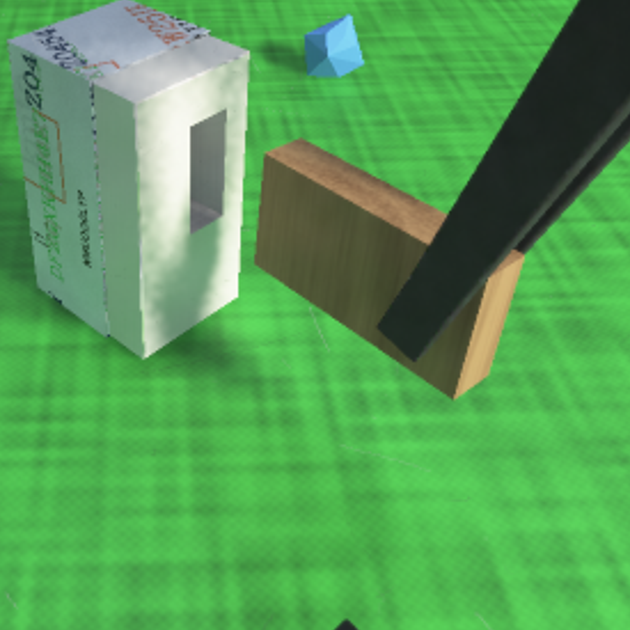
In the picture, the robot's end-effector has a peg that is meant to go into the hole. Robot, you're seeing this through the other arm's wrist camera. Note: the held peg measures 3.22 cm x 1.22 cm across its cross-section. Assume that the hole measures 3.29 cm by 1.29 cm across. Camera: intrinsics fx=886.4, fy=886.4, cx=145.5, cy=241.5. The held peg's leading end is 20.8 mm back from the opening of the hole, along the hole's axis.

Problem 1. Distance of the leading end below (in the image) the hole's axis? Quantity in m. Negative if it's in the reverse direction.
-0.0014
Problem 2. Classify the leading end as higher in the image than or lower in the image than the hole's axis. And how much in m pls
Higher, 0.0014 m
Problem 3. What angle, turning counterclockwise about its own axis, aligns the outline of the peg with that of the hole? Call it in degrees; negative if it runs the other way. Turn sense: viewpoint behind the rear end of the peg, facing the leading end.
+2
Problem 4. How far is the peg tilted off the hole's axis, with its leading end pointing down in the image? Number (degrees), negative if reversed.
-3
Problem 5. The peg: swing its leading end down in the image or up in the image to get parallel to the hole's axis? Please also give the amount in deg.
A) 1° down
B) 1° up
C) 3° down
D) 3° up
C
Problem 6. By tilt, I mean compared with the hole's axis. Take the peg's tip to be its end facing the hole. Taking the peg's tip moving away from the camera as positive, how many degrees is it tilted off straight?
4°
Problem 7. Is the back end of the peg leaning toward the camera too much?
Yes
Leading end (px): (276, 202)
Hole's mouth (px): (207, 173)
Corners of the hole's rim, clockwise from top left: (190, 126), (226, 108), (223, 215), (189, 235)
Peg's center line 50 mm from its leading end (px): (444, 304)
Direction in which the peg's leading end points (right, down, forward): [-0.61, -0.46, 0.64]
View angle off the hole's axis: 54°
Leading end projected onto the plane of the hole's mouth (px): (215, 171)
